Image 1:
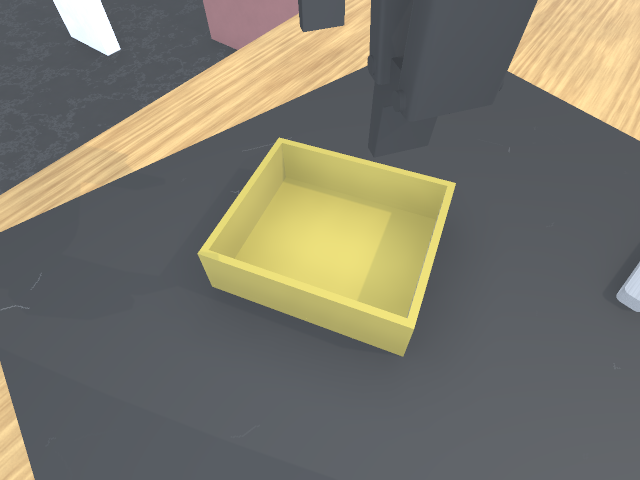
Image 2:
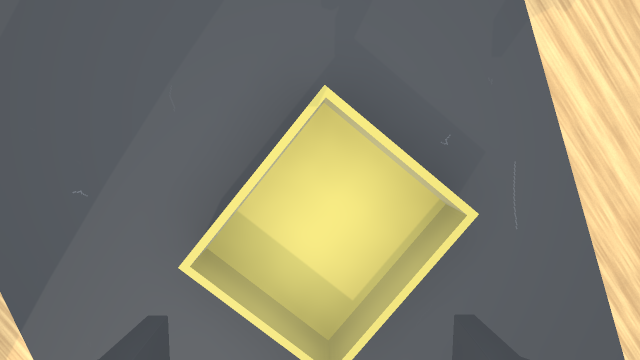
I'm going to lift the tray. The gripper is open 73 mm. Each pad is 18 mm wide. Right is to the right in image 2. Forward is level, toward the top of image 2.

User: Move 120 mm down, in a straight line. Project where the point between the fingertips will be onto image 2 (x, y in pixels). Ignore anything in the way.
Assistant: [312, 230]

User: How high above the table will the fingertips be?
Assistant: -2 mm

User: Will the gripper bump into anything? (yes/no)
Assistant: yes

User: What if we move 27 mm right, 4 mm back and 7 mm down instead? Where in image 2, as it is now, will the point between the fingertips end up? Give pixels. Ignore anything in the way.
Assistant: [408, 346]

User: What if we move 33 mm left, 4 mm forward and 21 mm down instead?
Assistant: [204, 299]
